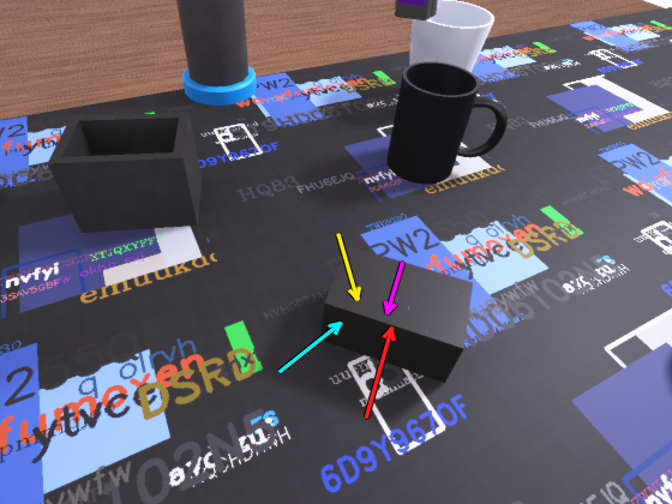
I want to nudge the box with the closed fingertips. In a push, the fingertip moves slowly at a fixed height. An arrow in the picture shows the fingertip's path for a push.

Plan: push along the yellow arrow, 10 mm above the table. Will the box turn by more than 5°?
Yes
